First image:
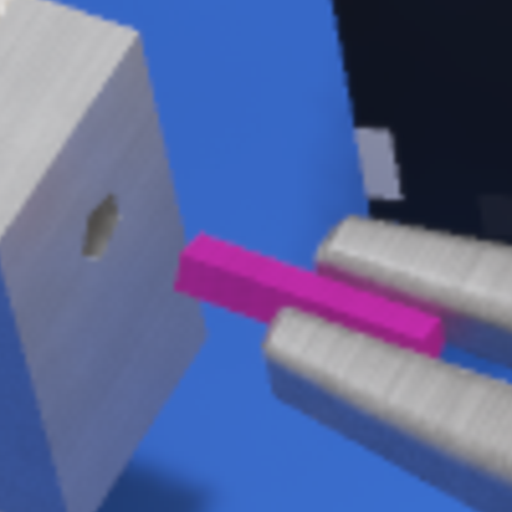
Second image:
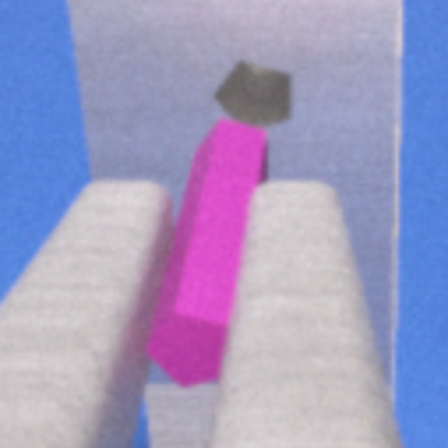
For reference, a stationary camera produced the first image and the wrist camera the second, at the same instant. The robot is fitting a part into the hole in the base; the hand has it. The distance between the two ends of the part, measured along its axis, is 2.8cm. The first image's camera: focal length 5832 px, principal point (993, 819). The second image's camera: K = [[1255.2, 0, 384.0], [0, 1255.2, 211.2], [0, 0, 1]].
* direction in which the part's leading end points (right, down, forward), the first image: [-0.91, -0.34, 0.23]
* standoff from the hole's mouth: 11.1 mm
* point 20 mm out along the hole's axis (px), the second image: (234, 208)
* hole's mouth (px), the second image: (255, 96)
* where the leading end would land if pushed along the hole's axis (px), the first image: (96, 231)
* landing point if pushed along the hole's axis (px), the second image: (246, 94)
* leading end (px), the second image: (235, 151)
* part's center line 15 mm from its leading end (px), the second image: (215, 246)
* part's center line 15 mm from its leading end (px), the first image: (318, 311)
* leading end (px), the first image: (190, 265)

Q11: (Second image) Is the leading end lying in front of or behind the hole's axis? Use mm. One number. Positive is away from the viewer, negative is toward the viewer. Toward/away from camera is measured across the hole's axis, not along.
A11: -0.1
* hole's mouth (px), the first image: (100, 227)
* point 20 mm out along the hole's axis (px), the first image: (270, 288)

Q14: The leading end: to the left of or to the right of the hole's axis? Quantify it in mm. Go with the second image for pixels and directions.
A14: 0.9 mm left
